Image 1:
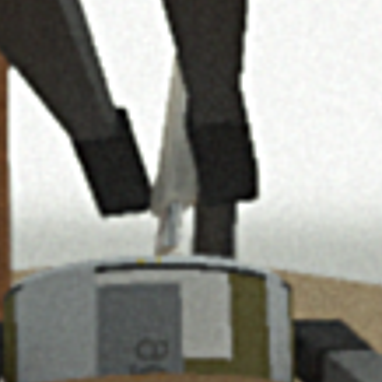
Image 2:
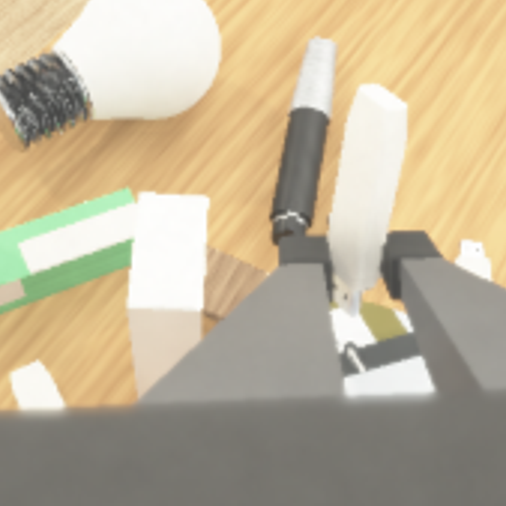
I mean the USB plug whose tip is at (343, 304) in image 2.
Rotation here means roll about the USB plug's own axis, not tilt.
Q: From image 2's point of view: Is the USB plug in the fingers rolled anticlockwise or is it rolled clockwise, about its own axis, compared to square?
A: anticlockwise
